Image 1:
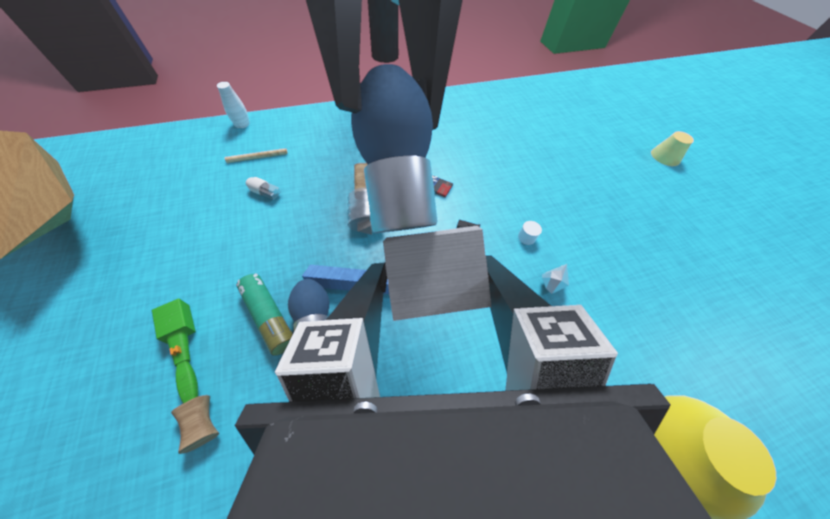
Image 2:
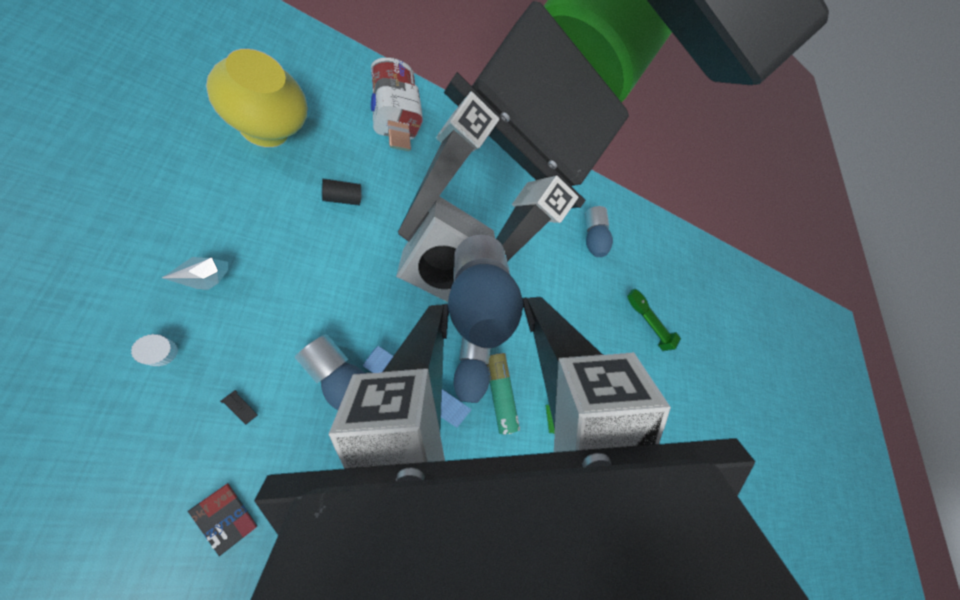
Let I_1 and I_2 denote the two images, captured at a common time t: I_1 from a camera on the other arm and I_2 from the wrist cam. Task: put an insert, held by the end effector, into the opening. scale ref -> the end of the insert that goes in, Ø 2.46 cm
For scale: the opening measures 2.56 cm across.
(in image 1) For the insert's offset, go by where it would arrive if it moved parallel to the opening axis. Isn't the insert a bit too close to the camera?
Yes

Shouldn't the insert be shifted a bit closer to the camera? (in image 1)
No

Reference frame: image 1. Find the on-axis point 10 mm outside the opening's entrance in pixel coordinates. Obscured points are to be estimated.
x=426, y=209

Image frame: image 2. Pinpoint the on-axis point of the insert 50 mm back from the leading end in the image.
x=487, y=324

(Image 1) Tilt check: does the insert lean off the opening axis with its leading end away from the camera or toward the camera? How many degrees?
0°

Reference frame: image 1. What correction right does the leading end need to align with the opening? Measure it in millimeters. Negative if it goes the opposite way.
9.3

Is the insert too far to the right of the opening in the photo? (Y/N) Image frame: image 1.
N

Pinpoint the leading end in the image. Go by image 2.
x=479, y=256

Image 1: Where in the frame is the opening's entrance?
x=429, y=233

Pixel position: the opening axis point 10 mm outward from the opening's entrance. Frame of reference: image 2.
x=443, y=279

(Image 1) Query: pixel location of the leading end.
x=405, y=228

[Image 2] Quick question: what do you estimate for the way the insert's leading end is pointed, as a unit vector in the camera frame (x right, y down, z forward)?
[-0.06, -0.59, 0.80]

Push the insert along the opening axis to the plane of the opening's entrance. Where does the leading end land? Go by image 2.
x=479, y=254

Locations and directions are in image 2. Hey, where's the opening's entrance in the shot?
x=443, y=268

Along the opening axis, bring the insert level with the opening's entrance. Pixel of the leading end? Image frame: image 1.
x=406, y=234
